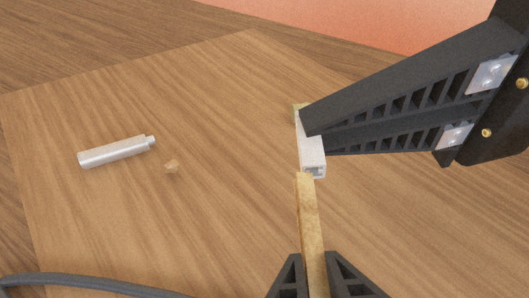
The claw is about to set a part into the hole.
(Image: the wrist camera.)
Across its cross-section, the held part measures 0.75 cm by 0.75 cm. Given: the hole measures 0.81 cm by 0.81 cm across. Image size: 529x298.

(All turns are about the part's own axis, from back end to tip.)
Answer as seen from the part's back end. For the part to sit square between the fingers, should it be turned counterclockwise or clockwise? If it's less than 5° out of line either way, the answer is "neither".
counterclockwise
